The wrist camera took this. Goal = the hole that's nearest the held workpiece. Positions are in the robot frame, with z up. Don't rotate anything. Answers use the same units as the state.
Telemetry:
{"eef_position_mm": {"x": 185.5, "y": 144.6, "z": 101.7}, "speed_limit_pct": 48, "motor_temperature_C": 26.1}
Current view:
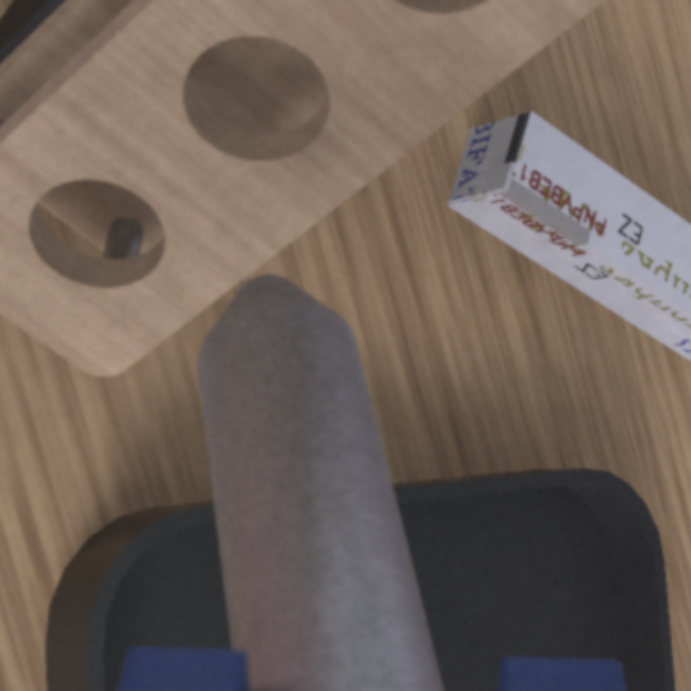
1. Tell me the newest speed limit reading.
48%
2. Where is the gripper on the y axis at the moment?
144.6
